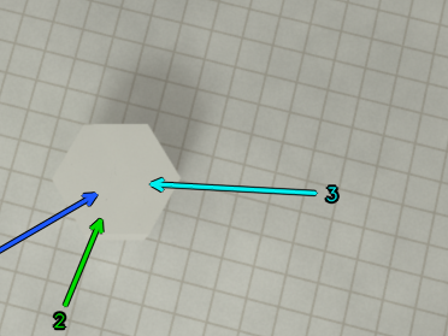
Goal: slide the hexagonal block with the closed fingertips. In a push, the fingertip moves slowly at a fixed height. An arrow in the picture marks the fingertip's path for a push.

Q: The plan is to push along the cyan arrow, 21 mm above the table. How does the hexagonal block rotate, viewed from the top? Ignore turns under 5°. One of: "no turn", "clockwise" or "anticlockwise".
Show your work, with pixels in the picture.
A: The push goes from [315, 193] to [152, 184].
In the picture, it goes mostly left.
The center of mass is at [116, 186]. Projected to the push's height, it's at [116, 181].
The push's line passes through the center of mass.
Pushing left, through the center of mass, slides it with almost no turn.
Answer: no turn
